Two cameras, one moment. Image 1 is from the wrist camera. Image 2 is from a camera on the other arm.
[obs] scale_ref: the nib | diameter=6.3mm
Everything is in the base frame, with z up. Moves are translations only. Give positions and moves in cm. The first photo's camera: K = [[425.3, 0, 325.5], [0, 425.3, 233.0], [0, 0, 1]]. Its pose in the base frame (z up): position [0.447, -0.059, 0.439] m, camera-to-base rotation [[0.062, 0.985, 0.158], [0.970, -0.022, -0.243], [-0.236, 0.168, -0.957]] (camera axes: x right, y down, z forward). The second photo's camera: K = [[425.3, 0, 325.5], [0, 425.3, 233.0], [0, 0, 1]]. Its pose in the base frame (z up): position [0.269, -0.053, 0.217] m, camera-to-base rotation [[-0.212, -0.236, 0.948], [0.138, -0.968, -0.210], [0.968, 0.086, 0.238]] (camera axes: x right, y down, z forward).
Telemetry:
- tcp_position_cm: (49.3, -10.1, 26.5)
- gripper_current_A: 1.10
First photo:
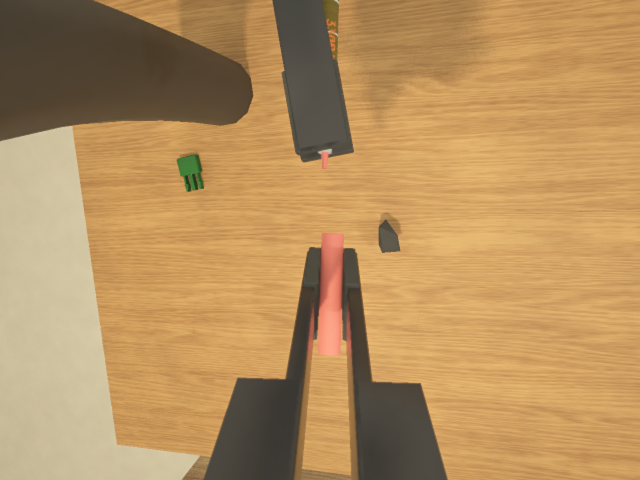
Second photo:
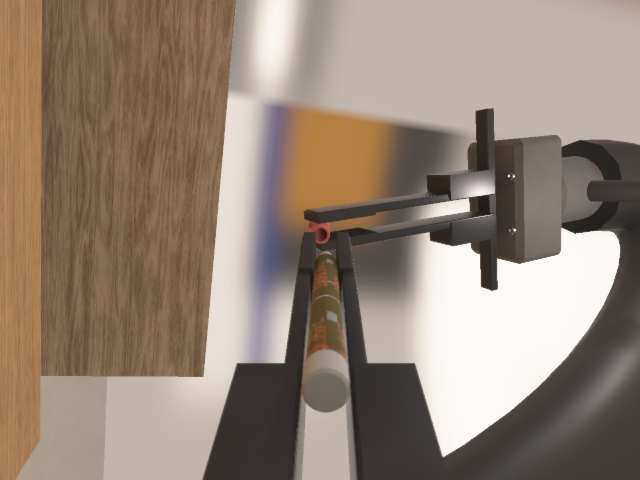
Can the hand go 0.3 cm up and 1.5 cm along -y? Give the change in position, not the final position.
(0.0, -1.5, 0.3)

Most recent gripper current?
1.10 A
